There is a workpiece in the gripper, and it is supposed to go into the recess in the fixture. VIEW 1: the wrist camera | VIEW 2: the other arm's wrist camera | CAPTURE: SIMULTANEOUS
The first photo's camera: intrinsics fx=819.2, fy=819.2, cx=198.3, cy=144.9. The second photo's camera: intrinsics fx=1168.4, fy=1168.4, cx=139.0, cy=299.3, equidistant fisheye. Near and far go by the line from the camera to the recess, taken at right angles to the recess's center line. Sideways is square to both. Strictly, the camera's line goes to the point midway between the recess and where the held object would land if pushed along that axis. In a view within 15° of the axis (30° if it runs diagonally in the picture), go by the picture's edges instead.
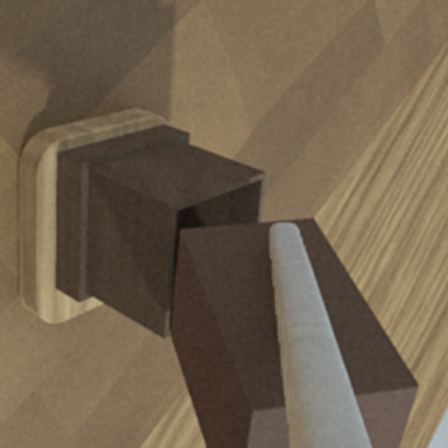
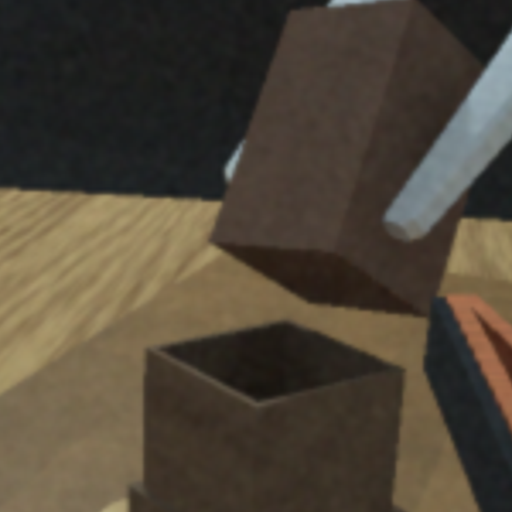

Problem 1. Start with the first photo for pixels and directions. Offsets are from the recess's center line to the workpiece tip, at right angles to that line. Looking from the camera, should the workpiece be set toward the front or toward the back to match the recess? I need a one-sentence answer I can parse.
It should be set toward the back.

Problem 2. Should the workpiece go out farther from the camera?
Yes

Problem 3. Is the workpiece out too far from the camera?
No

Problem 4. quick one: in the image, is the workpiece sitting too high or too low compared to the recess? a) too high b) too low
b

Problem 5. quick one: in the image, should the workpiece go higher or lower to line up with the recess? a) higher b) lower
a

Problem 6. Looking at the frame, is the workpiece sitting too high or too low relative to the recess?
Too low

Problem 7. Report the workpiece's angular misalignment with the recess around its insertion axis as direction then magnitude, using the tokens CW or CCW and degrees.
CCW 5

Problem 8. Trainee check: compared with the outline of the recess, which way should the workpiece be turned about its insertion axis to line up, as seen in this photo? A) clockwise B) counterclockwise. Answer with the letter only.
A

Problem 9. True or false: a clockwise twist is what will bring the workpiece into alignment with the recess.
True

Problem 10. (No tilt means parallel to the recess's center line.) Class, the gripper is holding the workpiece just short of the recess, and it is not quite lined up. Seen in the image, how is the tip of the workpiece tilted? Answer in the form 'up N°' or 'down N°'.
up 27°

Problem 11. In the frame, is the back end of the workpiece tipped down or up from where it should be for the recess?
down

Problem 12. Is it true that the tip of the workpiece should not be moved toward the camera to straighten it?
No
